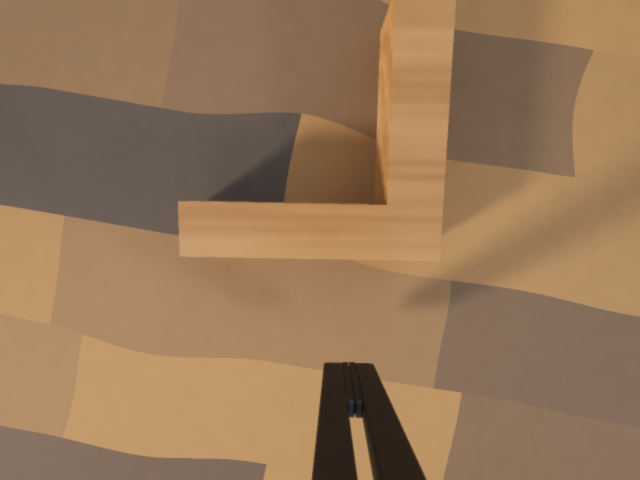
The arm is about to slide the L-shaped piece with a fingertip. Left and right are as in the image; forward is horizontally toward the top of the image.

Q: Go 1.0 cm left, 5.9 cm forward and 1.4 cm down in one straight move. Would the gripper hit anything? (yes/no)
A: yes
